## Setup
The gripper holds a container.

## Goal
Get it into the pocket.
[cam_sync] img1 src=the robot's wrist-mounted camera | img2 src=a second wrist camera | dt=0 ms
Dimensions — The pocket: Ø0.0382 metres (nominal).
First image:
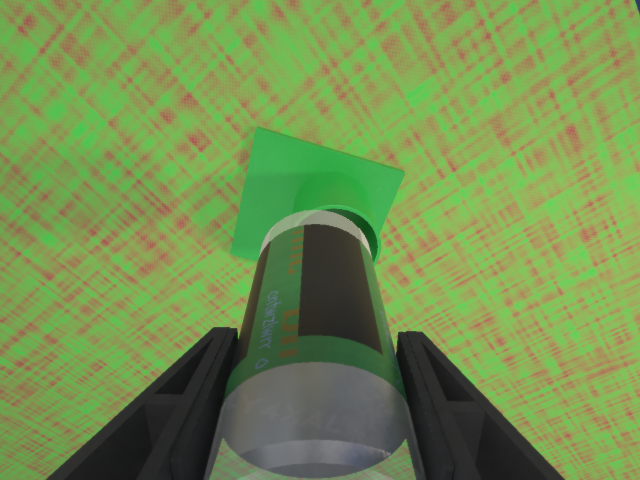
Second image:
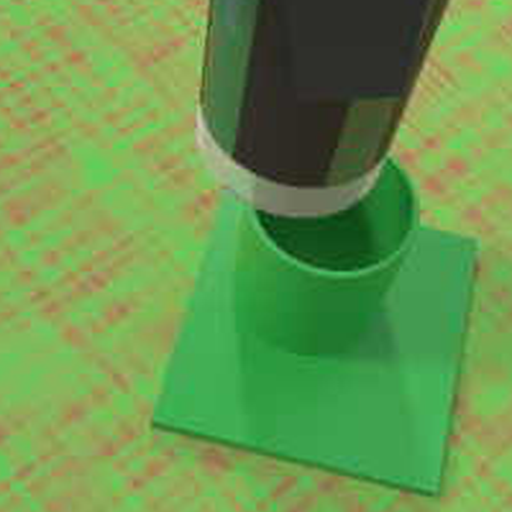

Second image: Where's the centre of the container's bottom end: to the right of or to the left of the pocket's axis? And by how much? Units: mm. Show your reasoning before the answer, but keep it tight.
Leading end at (290, 144), pocket at (334, 199)
Gap along the axis ≈ 30.5 mm
Pushed straight in, it lands at (273, 224)
Its miss has a component of 52.4 px to the left
Scale that way ≈ 4.37 px/mm
Offset = 52.4 / 4.37 = 12.0 mm
So: 12.0 mm left
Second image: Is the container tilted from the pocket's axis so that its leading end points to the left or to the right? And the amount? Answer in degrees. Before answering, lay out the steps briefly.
Leading end at (290, 144)
10 mm back along its center line: (298, 111)
If it were straight, that would be at (297, 112)
The difference has a component of 1.3 px to the right
At about 5.36 px/mm, that's 1.3 / 5.36 = 0.2 mm
Its rear end leans asin(0.2 / 10) = 1° that way, so its leading end points to the left
So: 1 degree left
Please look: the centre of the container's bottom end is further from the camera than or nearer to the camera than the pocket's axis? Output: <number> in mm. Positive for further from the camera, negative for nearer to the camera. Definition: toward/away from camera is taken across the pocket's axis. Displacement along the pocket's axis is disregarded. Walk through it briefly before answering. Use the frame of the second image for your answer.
The second image: leading end at (290, 144), pocket at (334, 199)
The first image: leading end at (315, 256), pocket at (333, 248)
Let g be the gap along the axis, d the offset away from the second image's camera, and s the offset to the right in the second image
s ≈ -12.0 mm
In the second image it looks 7.8 mm out along the axis: 0.57 g + 0.82 d + 0.04 s = 7.8
In the first image it looks -6.4 mm across the axis (right is positive): 0.94 d - 0.33 s = -6.4
Solving: g = 30.4 mm, d = -11.0 mm
So: -11.0
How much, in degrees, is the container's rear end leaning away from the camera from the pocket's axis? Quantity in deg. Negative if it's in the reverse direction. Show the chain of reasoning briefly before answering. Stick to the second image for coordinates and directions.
If it were straight, the container would be seen about 37° from end-on
It's seen about 39° from end-on
Its rear end leans 39 - 37 = 2° further from the camera, so its leading end points nearer to the camera
So: +2
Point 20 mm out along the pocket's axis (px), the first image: (334, 274)
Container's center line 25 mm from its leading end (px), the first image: (315, 304)
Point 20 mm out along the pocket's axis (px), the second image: (349, 148)
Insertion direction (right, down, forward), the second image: [-0.19, 0.42, 0.89]
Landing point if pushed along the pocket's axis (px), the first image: (317, 218)
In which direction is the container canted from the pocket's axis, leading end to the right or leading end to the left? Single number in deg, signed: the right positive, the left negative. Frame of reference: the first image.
-1
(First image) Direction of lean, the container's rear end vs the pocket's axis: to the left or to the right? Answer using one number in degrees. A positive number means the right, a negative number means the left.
+1
